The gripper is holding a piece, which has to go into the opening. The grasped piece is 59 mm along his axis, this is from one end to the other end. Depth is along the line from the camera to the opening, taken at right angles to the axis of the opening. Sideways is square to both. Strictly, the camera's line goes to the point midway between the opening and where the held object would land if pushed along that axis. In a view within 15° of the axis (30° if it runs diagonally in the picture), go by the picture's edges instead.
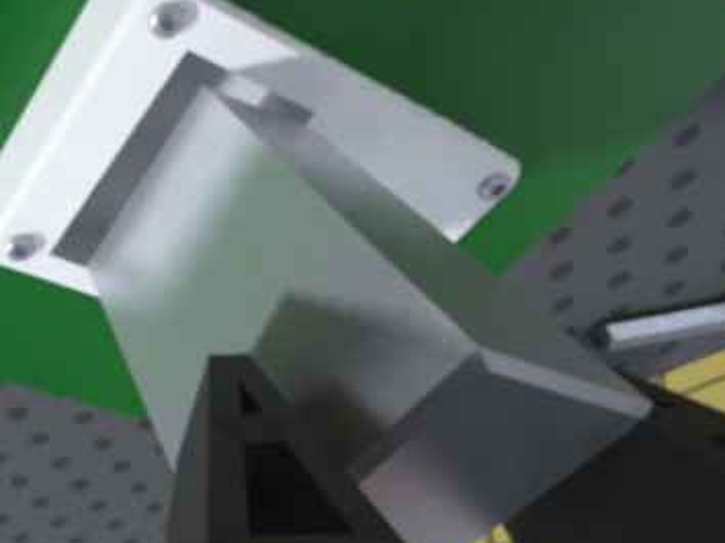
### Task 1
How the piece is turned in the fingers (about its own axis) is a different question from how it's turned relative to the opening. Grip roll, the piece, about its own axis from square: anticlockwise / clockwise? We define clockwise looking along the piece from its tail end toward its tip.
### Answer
clockwise
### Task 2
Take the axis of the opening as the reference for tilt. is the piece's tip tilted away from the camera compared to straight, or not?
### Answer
yes
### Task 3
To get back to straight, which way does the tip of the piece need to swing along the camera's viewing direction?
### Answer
Toward the camera
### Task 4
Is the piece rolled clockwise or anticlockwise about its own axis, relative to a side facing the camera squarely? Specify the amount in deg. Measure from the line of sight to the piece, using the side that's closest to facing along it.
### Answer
28 deg anticlockwise
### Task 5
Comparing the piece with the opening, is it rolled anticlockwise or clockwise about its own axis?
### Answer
anticlockwise
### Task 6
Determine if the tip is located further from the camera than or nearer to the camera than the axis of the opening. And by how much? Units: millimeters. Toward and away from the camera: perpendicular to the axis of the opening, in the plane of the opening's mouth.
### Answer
2.2 mm further
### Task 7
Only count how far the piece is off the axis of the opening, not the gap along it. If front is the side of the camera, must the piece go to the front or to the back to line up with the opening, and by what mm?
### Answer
To the front, 2.2 mm.
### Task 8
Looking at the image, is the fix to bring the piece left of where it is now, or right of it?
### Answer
The fix is to bring it left.
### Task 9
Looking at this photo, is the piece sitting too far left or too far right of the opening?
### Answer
It's sitting too far right.
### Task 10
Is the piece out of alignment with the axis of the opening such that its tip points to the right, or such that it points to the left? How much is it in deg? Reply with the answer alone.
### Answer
1 deg right
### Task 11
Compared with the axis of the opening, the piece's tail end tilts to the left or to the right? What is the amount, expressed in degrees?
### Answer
1 deg left
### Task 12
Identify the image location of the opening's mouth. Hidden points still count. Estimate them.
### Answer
[175, 187]
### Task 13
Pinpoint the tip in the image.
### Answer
[191, 198]
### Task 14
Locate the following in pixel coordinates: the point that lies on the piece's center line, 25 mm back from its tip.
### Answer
[260, 290]
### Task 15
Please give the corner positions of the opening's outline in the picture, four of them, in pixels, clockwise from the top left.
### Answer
[187, 49], [315, 112], [165, 295], [48, 254]
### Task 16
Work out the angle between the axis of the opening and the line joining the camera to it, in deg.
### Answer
40
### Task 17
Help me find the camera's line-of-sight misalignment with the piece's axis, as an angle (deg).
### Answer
39
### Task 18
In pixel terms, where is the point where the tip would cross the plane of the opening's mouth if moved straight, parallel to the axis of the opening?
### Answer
[186, 191]
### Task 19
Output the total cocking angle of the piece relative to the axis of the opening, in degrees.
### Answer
2
